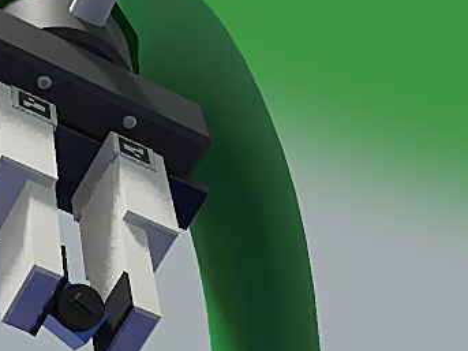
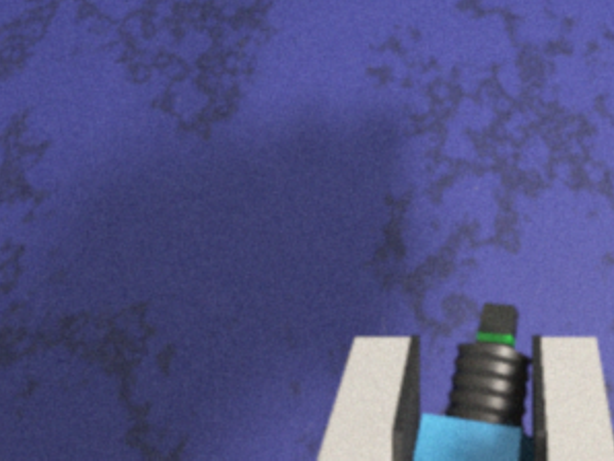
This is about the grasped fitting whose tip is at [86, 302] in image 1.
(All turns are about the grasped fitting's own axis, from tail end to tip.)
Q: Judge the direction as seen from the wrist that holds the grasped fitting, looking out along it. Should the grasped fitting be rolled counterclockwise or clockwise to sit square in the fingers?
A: clockwise
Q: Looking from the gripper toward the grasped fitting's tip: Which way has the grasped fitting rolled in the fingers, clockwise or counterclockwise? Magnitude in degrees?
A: counterclockwise, 19°
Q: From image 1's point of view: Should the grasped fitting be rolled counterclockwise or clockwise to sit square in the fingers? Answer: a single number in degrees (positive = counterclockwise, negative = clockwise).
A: +19
